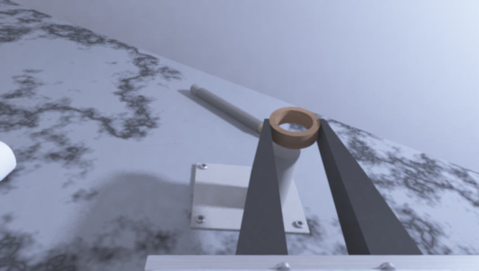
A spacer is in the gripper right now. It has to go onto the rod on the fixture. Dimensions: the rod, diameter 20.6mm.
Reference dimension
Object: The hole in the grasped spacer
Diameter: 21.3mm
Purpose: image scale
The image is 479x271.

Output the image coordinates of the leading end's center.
(292, 133)
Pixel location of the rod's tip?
(283, 147)
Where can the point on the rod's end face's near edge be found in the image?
(281, 157)
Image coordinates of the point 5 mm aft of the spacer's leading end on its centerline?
(293, 126)
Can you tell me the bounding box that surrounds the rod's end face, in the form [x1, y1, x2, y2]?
[266, 138, 300, 158]
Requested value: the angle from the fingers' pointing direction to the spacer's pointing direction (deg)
90 deg
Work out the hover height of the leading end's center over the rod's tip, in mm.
10 mm
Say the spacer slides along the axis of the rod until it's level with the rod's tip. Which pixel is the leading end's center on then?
(288, 147)
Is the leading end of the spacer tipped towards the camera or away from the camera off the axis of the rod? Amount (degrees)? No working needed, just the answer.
away, 8 deg
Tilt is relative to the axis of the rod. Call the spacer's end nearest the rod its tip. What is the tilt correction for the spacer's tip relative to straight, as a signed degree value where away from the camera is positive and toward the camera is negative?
-8°
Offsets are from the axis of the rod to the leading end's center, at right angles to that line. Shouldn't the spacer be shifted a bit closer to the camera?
Yes
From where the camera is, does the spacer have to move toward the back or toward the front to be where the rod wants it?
front
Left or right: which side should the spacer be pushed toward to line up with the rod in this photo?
left
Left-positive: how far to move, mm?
3 mm
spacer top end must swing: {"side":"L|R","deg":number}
{"side":"R","deg":6}
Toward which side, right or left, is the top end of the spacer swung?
left
